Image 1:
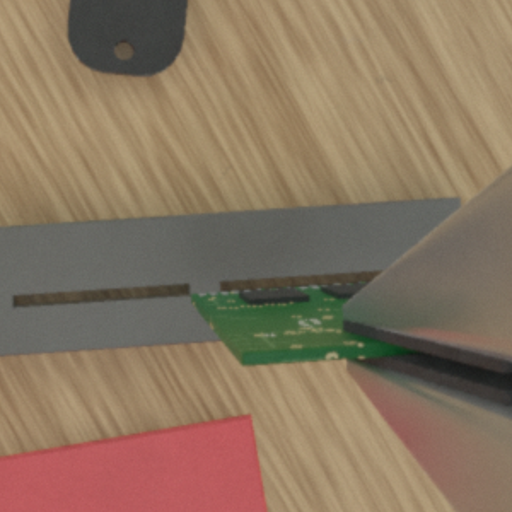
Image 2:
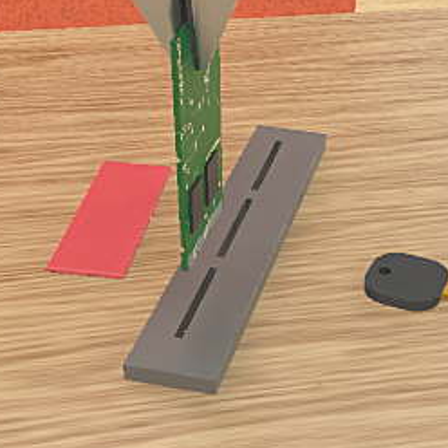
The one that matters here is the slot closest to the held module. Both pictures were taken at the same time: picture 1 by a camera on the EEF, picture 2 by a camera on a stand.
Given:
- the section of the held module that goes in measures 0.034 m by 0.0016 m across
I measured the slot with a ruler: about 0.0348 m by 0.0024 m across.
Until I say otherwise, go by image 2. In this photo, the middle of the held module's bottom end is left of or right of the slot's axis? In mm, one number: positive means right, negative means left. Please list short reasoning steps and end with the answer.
Leading end at x=203, y=238, slot at x=196, y=301
Gap along the axis ≈ 16.0 mm
Pushed straight in, it lands at x=205, y=286
Its miss has a component of 8.8 px right
Scale that way ≈ 3.53 px/mm
Offset = 8.8 / 3.53 = 2.5 mm
Final answer: 2.5
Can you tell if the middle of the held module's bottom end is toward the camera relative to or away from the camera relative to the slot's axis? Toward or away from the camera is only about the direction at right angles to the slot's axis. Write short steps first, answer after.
Image 2: leading end at x=203, y=238, slot at x=196, y=301
Image 1: leading end at x=284, y=292, slot at x=307, y=281
Let g be the gap along the axis, d the offset away from image 2's camera, and s the offset to the right in image 2
s ≈ 2.5 mm
In image 2 it looks 17.2 mm out along the axis: 0.81 g + 0.58 d = 17.2
In image 1 it looks -3.0 mm out along the axis: 0.23 g - 0.69 d - 0.69 s = -3.0
Solving: g = 16.1 mm, d = 7.2 mm
Final answer: Away
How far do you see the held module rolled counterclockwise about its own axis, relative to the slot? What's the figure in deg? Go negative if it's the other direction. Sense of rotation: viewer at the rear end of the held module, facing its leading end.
0
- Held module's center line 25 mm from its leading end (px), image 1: x=316, y=309
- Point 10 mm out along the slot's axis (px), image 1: x=319, y=286
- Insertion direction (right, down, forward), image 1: [-0.02, 0.03, 1.00]
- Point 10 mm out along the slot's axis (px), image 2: x=195, y=271
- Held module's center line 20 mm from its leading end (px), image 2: x=201, y=173
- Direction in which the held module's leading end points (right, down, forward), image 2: [-0.04, 0.74, 0.67]
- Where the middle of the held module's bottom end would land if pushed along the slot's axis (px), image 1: x=269, y=283
